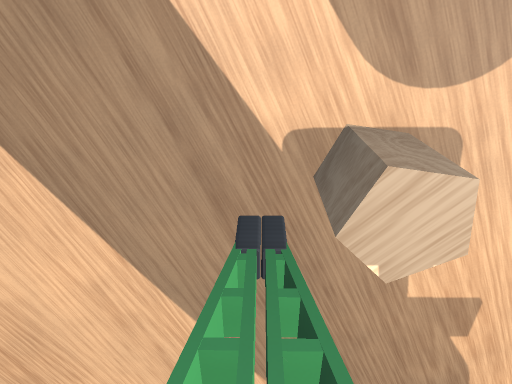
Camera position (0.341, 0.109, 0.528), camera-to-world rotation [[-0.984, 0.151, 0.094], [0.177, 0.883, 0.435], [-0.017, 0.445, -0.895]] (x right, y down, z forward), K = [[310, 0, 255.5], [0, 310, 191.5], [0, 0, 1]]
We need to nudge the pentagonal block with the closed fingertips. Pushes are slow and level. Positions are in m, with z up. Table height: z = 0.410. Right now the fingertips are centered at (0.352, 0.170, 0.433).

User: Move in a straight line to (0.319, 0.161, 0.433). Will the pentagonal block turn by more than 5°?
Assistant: Yes.
